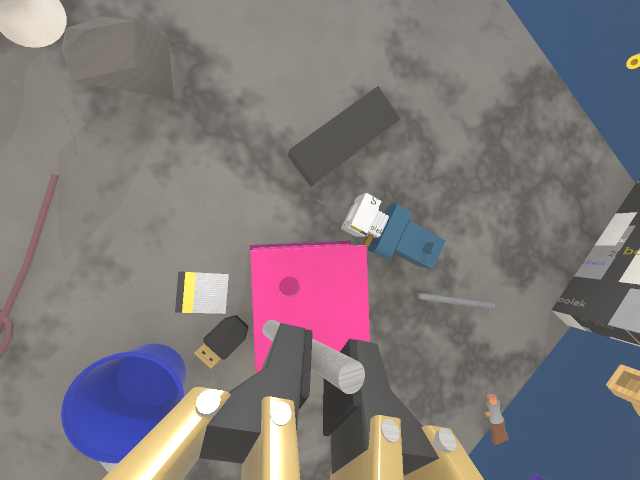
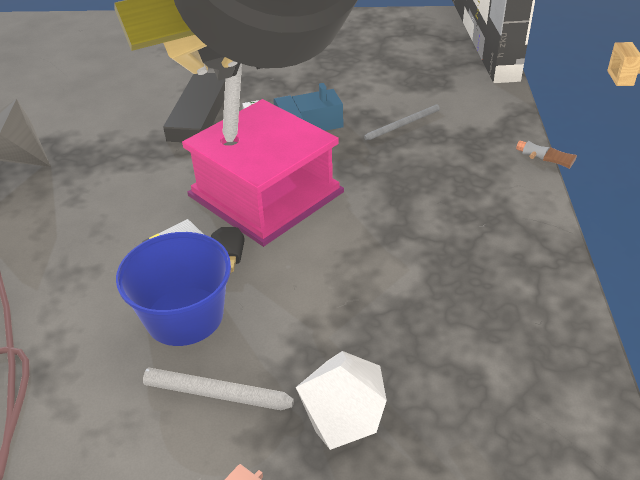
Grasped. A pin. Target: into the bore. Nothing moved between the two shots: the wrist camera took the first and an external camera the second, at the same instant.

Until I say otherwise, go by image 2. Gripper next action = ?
Tilt the pin's back end 11 degrees to the left and 14 degrees toward the viewer, pivoting on its tip. Move the pin 19.5 mm away from the viewer. Then guide it straight in.

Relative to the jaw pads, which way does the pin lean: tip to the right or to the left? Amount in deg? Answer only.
left, 15 degrees
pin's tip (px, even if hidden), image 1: (268, 326)
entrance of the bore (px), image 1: (289, 287)
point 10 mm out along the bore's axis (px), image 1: (291, 290)
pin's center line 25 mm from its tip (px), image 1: (287, 338)
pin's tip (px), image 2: (229, 141)
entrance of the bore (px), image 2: (229, 140)
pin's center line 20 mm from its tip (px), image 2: (231, 104)
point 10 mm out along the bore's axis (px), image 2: (227, 125)
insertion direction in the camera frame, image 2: [0.03, 0.75, 0.66]
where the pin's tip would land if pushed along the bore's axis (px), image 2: (232, 159)
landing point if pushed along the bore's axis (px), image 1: (267, 319)

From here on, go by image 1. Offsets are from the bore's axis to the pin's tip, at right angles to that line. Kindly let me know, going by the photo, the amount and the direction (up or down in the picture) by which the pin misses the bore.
Down, 16.1 mm

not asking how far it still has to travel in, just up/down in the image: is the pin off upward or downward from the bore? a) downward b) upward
a

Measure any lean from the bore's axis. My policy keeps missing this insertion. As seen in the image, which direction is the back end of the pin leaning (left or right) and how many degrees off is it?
Right, 17 degrees

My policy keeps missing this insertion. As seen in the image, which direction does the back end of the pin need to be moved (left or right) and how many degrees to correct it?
Left, 17 degrees
